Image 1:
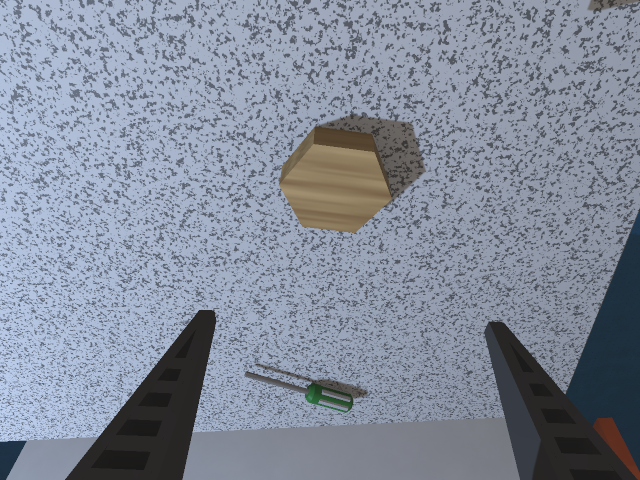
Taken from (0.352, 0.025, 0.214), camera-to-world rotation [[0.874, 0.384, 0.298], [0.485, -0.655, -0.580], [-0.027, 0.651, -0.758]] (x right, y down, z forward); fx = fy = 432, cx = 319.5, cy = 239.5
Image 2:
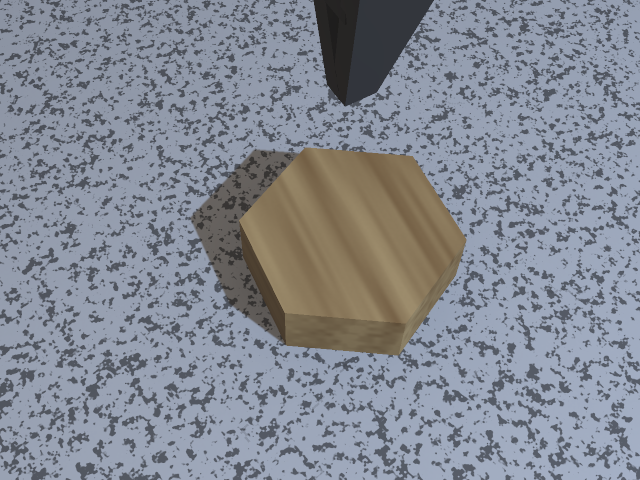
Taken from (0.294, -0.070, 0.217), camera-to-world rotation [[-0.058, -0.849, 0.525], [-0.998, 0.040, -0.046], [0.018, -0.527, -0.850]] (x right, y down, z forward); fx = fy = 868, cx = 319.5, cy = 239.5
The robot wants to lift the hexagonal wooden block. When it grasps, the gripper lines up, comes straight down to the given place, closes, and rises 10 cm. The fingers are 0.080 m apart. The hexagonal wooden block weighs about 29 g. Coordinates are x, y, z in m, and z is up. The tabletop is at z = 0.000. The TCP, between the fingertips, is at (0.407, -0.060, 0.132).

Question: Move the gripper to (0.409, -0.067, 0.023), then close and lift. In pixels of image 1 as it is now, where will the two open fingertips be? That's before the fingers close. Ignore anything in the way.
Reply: (259, 151) and (420, 158)

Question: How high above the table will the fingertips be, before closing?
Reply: 0.023 m

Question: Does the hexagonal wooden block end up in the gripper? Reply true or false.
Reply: false

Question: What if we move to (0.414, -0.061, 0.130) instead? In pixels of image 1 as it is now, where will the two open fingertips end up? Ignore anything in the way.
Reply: (237, 319) and (500, 329)

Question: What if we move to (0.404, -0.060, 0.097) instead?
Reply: (226, 233) and (451, 242)

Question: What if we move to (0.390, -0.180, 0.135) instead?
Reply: (82, 458) and (264, 465)

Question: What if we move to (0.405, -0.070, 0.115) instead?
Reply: (210, 289) and (447, 299)

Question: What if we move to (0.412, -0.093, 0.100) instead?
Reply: (216, 301) and (417, 309)

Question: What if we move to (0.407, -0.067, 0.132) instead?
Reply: (207, 328) and (469, 339)

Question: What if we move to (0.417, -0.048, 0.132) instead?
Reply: (260, 302) and (540, 314)
